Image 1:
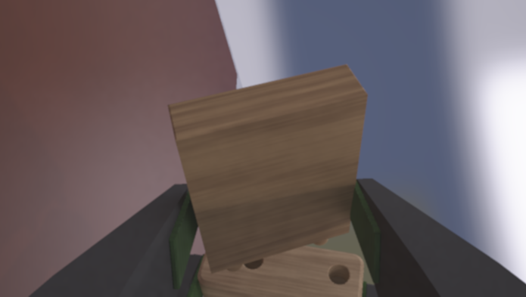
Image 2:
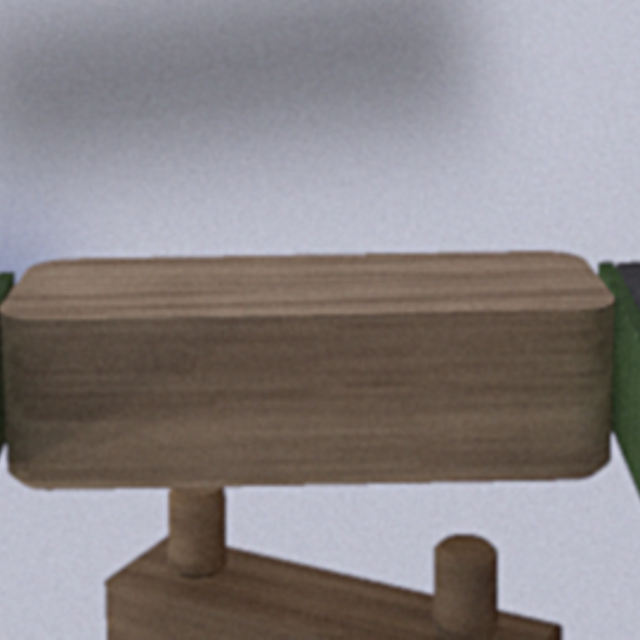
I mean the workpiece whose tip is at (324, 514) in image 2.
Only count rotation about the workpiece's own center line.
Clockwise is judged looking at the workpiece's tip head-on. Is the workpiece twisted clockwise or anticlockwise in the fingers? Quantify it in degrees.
16° clockwise

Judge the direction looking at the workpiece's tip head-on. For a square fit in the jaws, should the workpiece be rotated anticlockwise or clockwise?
anticlockwise

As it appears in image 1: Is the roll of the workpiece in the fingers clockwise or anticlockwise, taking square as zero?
anticlockwise

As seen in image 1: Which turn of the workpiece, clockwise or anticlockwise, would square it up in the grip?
clockwise
